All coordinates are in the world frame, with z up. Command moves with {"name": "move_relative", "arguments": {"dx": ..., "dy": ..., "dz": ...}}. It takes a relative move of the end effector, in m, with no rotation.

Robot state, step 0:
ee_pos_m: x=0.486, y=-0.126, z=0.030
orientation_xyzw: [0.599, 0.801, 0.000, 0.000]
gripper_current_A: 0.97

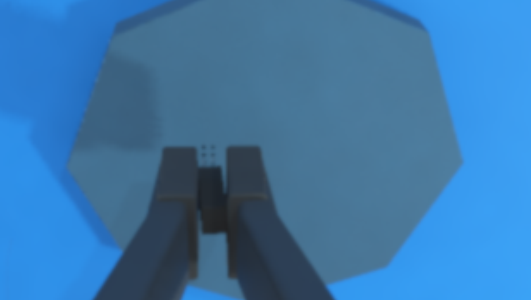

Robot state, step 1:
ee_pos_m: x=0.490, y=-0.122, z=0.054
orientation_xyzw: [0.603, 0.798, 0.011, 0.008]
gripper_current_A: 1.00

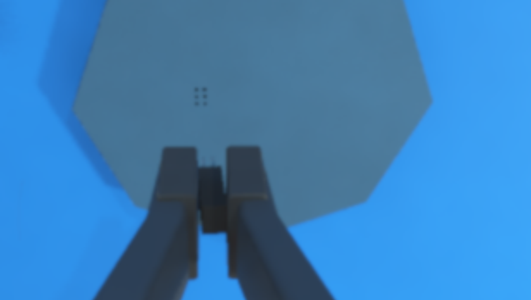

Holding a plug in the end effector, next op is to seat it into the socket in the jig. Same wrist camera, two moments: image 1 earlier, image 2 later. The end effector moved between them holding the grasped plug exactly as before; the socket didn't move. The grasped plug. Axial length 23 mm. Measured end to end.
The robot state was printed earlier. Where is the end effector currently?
x=0.490, y=-0.122, z=0.054
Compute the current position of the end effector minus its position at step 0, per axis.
x=0.004, y=0.004, z=0.024
